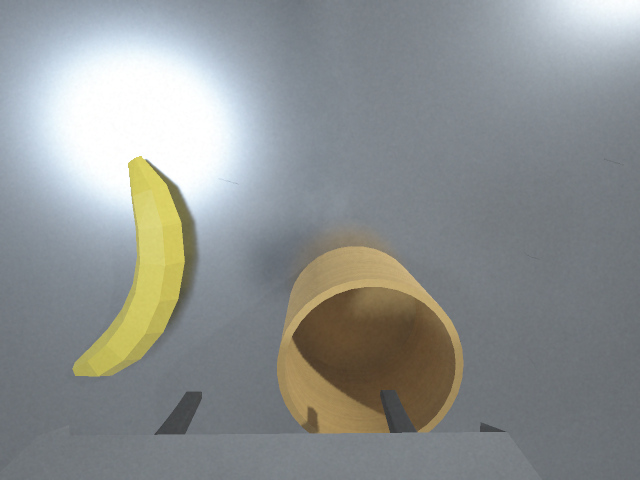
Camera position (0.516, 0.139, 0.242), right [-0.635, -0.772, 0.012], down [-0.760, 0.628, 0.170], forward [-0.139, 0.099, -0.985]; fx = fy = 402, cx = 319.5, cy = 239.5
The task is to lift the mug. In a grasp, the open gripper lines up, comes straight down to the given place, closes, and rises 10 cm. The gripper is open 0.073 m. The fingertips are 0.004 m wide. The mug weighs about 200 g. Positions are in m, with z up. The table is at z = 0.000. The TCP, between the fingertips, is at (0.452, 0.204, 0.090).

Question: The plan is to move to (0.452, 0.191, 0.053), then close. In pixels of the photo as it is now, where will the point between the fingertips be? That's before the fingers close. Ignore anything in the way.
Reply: (316, 337)

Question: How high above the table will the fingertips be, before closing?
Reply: 0.053 m

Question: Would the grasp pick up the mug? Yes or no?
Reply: Yes

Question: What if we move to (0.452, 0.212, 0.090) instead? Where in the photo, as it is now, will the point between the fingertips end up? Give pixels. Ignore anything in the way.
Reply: (276, 406)

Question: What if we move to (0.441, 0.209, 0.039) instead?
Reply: (303, 362)
